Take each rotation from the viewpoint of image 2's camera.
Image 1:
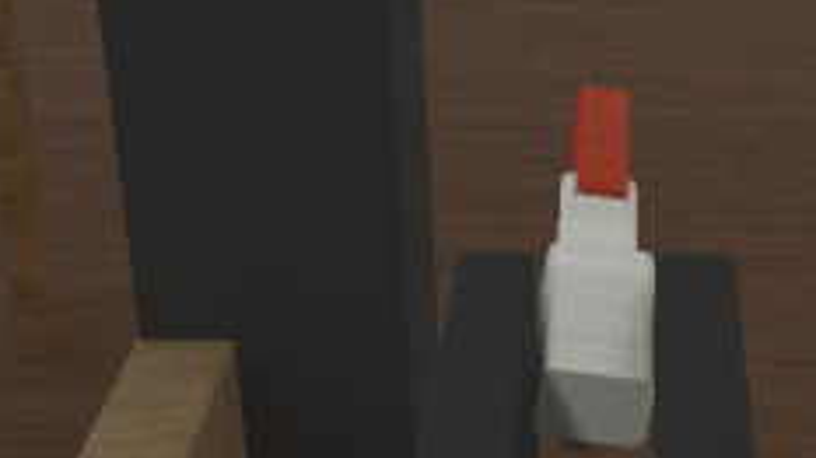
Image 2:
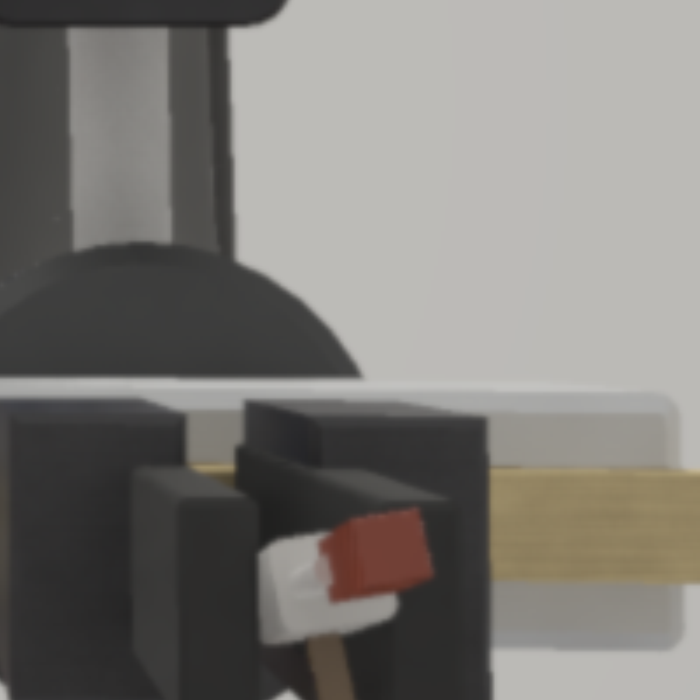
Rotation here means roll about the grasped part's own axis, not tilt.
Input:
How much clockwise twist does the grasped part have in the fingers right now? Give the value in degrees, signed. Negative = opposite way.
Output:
-9.9
